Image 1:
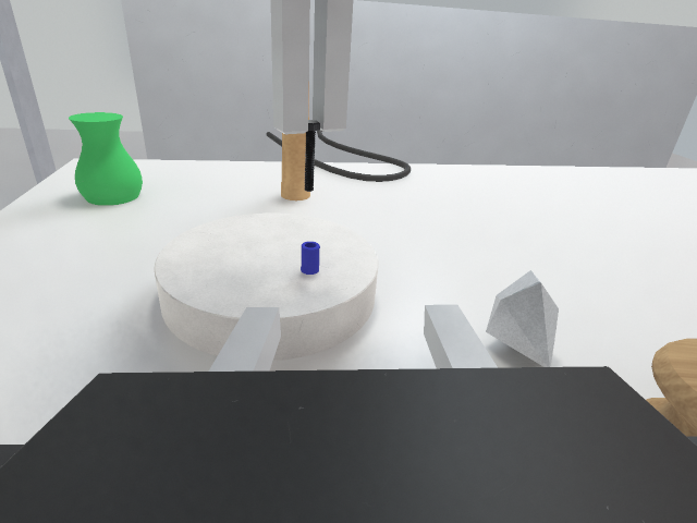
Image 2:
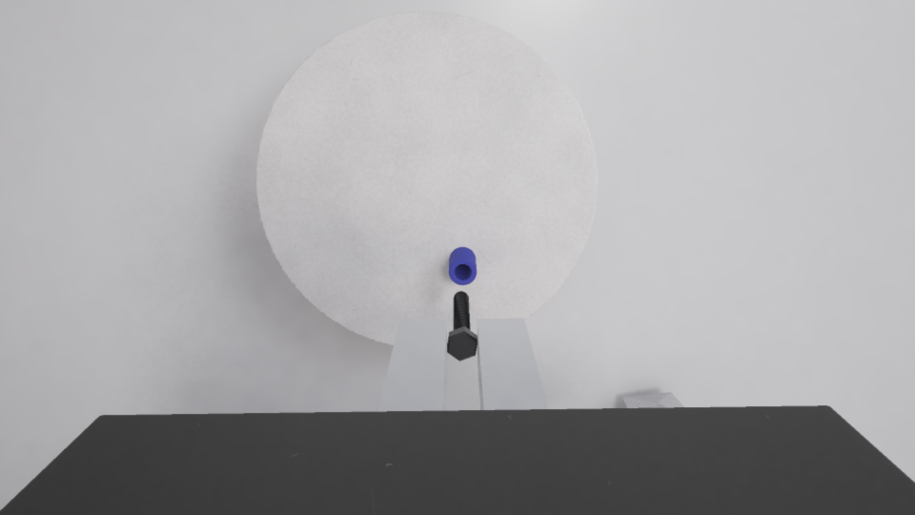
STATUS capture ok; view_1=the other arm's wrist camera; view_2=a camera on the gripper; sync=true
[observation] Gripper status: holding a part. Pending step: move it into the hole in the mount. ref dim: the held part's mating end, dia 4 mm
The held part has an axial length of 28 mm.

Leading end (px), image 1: [308, 190]
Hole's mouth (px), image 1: [310, 245]
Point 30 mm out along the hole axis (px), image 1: [311, 179]
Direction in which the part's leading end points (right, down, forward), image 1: [-0.08, 0.86, 0.50]
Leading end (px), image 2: [461, 297]
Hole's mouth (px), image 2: [462, 272]
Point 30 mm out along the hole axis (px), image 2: [463, 310]
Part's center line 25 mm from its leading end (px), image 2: [462, 341]
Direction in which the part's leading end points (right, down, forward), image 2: [0.00, -0.31, 0.95]
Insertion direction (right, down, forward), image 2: [0.00, -0.28, 0.96]
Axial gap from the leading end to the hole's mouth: 25 mm
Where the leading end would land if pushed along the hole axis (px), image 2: [460, 267]
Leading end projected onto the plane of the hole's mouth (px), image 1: [307, 243]
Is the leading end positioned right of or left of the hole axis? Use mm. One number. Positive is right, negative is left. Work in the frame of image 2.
-1
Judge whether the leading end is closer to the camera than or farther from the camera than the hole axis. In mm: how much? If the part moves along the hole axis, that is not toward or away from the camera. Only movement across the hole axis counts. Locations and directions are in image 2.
Closer, 1 mm
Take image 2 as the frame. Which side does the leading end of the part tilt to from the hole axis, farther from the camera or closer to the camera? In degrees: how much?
Closer, 1°
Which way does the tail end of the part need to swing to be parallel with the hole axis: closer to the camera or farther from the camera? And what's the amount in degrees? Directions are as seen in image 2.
Closer, 1°
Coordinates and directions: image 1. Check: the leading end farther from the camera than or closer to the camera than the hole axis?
Farther
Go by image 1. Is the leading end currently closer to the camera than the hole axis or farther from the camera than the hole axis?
Farther
